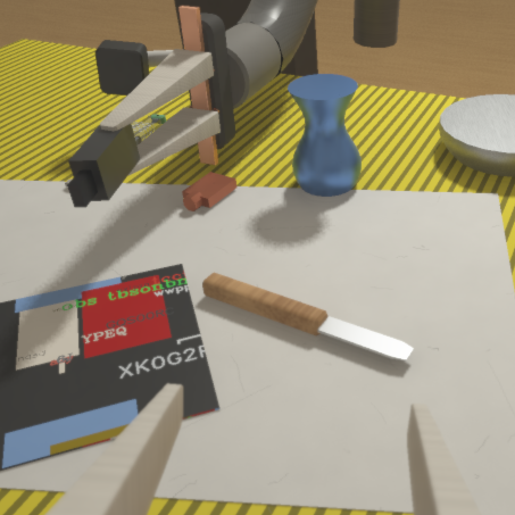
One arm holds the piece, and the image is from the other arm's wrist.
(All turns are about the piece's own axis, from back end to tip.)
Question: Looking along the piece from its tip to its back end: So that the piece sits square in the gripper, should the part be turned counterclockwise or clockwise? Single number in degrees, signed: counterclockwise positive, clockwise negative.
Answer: -3
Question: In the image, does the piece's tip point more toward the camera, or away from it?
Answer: toward
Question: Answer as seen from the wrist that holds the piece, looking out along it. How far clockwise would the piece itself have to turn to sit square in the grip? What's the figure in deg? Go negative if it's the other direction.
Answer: -3
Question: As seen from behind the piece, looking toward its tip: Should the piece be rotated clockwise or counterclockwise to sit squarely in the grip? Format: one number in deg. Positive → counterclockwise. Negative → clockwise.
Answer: 3
